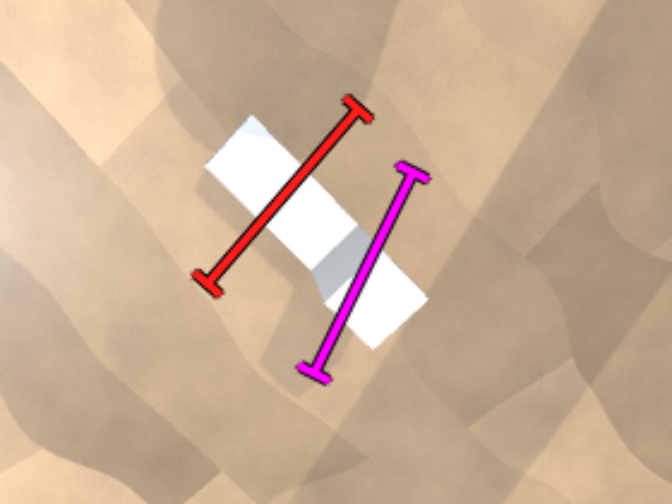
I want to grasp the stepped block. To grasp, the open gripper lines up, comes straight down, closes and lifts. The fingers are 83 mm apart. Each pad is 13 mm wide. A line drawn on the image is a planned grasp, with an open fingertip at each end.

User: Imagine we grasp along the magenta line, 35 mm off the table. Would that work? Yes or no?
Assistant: Yes
